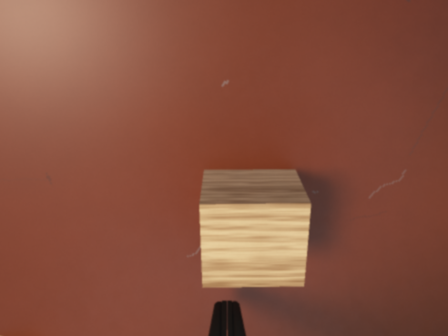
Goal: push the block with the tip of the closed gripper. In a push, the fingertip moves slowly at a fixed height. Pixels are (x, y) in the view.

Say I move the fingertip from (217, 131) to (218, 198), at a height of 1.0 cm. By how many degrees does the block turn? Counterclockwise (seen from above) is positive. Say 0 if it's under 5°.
13
